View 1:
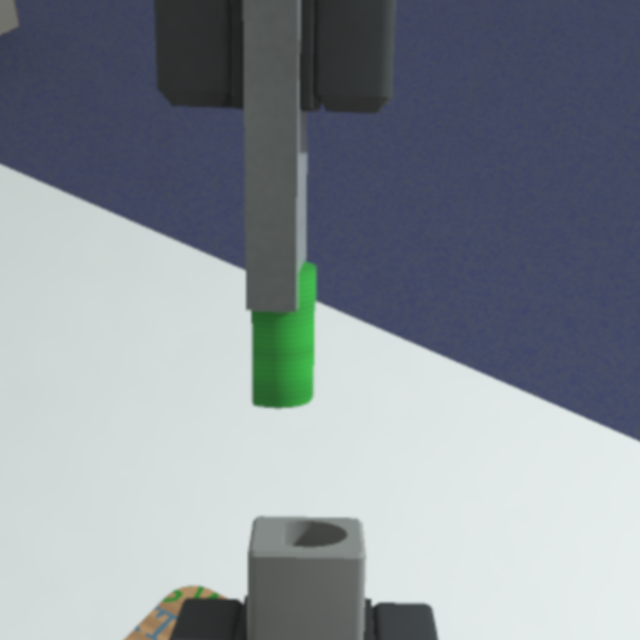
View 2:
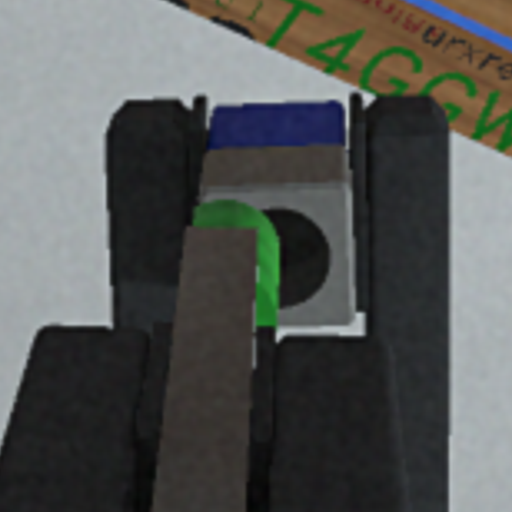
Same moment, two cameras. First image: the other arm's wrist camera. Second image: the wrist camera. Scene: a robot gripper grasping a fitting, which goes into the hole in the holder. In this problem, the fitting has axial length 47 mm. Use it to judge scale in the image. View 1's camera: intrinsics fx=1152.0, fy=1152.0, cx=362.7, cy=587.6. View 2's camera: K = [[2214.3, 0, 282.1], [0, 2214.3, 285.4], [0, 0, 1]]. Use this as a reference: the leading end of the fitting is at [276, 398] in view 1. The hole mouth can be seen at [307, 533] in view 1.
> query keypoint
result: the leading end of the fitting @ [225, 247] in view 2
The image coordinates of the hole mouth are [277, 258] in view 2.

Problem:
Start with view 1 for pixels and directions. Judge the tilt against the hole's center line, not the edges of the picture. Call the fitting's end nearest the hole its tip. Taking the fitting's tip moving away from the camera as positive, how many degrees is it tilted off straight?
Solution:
3.6°
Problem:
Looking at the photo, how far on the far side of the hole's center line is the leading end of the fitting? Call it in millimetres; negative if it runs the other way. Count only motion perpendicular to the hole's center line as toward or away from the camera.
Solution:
+4.8
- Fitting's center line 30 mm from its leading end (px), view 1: [277, 43]
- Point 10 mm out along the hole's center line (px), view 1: [309, 428]
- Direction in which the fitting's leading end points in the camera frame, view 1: [-0.03, 0.90, 0.43]
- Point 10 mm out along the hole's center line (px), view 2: [276, 306]
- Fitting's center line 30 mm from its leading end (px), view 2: [208, 460]
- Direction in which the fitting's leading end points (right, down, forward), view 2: [0.01, -0.39, 0.92]
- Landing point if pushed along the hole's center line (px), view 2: [230, 195]
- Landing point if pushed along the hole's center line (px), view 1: [276, 516]
